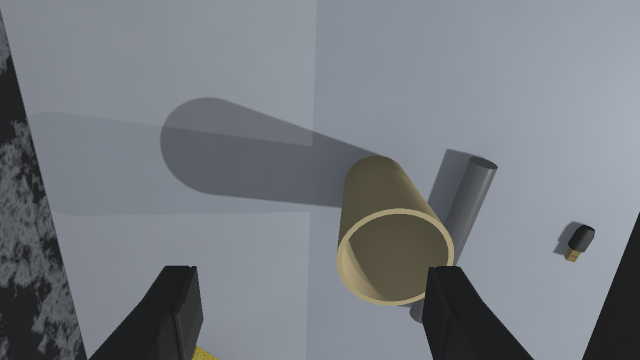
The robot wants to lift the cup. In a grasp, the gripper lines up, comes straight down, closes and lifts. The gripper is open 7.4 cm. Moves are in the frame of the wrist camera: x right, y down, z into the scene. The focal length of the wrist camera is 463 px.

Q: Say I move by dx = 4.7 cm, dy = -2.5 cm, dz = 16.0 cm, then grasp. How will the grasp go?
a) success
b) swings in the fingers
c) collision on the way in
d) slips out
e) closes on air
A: a
